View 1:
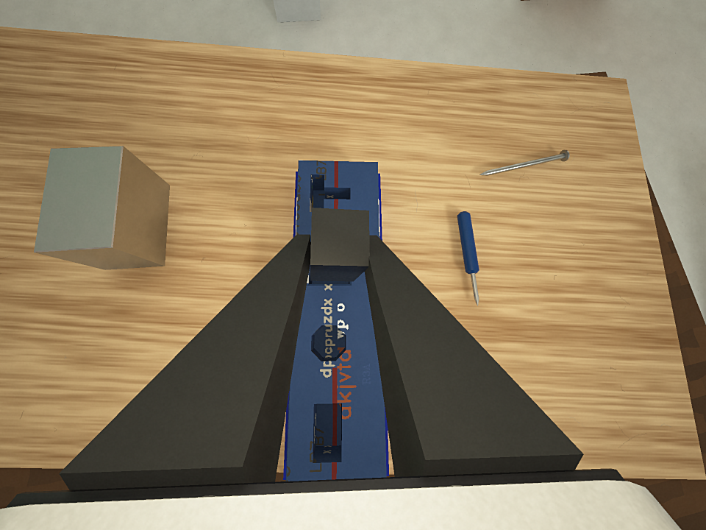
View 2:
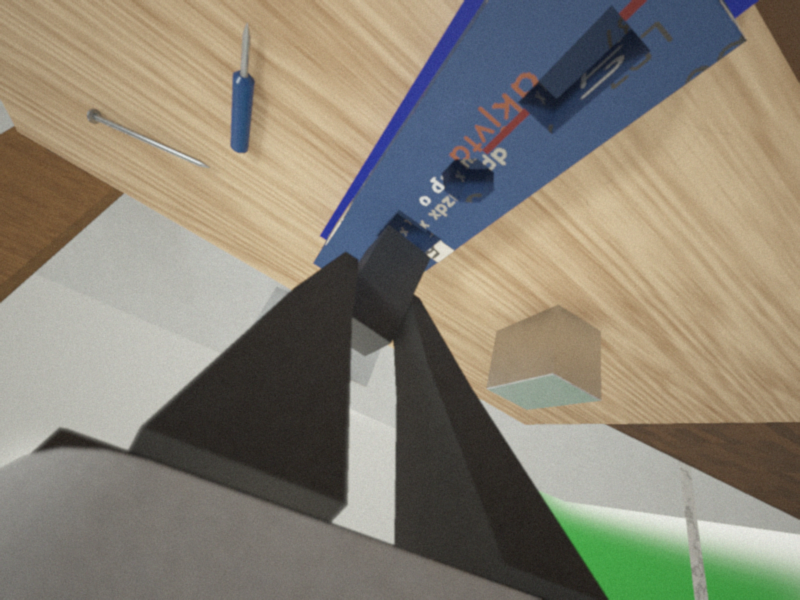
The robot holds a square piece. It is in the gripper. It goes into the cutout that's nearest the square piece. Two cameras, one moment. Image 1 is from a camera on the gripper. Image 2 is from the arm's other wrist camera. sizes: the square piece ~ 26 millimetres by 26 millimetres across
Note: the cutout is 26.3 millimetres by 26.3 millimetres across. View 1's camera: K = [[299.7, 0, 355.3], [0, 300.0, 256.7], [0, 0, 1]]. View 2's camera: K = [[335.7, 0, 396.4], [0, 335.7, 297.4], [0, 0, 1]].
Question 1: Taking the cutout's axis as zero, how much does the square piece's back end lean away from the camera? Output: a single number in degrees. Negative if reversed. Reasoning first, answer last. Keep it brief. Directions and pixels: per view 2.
Tip at (397, 253)
50 mm back along its center line: (354, 332)
If it were straight, that would be at (362, 337)
The difference has a component of 1.8 px closer to the camera
At about 0.9 px/mm, that's 1.8 / 0.9 = 2.0 mm
Its back end leans asin(2.0 / 50) = 2° that way, so its tip points farther from the camera
Final answer: -2

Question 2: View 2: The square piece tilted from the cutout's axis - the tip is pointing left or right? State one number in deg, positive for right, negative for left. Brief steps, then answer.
Tip at (397, 253)
50 mm back along its center line: (354, 332)
If it were straight, that would be at (362, 337)
The difference has a component of 9.6 px left
At about 2.31 px/mm, that's 9.6 / 2.31 = 4.2 mm
Its back end leans asin(4.2 / 50) = 5° that way, so its tip points right
Final answer: +5

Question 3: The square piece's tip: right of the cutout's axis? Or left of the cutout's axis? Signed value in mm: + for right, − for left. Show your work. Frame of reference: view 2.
Tip at (397, 253), cutout at (407, 238)
Gap along the axis ≈ 12.4 mm
Pushed straight in, it lands at (404, 236)
Its miss has a component of 3.5 px left
Scale that way ≈ 1.88 px/mm
Offset = 3.5 / 1.88 = 1.9 mm
Final answer: -1.9
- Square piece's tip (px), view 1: (332, 259)
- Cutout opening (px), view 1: (329, 263)
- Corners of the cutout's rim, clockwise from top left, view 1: (309, 244), (349, 244), (349, 283), (308, 283)
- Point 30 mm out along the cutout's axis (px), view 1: (328, 252)
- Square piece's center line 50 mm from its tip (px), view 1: (340, 237)
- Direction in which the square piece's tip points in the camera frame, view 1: [-0.15, 0.21, 0.97]
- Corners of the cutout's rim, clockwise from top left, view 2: (399, 211), (441, 240), (414, 262), (375, 237)
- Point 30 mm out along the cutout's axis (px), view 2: (389, 282)
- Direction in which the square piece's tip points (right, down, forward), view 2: [0.37, -0.75, 0.55]
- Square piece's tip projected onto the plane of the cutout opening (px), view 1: (332, 264)

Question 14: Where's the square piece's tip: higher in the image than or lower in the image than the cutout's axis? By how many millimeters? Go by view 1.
Lower, 0.2 mm
